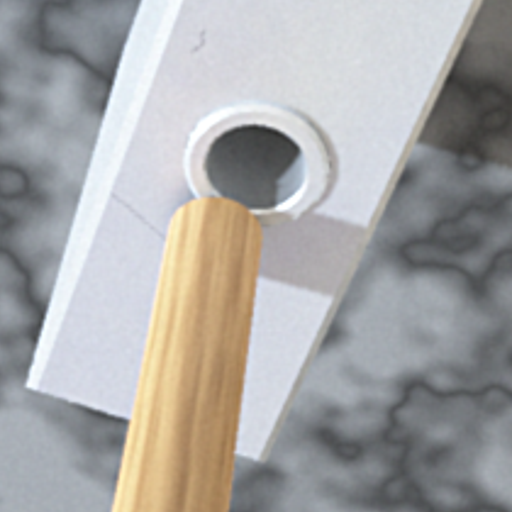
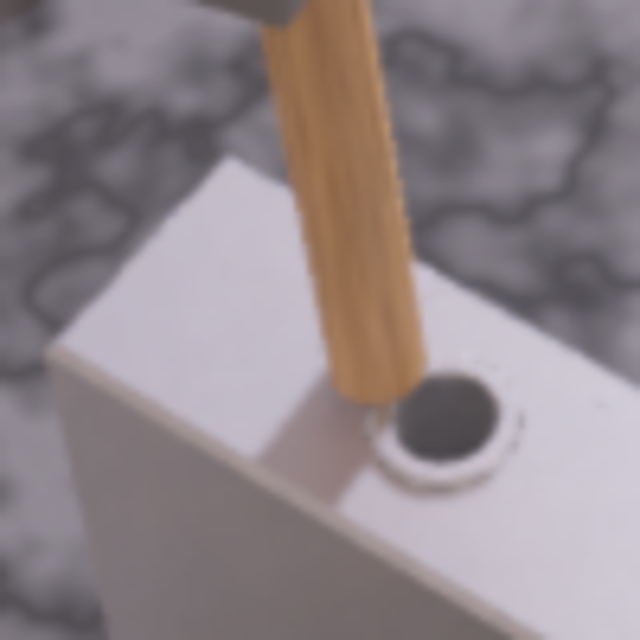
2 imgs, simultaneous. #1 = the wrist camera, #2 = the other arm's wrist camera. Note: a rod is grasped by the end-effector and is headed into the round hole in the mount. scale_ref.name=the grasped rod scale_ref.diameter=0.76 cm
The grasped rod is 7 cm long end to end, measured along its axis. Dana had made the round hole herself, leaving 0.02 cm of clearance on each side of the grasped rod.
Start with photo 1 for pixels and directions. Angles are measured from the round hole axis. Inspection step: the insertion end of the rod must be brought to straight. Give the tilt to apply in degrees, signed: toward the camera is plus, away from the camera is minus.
-2°
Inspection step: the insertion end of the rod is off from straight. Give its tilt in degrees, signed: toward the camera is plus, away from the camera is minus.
2°
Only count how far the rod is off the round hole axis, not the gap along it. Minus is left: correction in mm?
2.3 mm
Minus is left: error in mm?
-2.3 mm
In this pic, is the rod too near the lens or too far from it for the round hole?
Too far
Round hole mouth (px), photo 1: [256, 169]
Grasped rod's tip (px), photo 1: [215, 235]
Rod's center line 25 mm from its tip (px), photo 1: [180, 451]
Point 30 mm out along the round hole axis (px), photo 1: [218, 419]
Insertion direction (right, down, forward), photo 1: [0.05, -0.51, 0.86]
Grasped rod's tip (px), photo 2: [378, 361]
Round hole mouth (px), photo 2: [445, 416]
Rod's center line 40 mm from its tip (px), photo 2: [314, 18]
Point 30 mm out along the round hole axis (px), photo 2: [416, 168]
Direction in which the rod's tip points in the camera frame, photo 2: [0.04, 0.74, 0.67]
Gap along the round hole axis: 0.3 mm
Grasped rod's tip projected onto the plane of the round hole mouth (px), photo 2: [378, 363]
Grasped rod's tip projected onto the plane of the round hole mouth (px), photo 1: [216, 233]
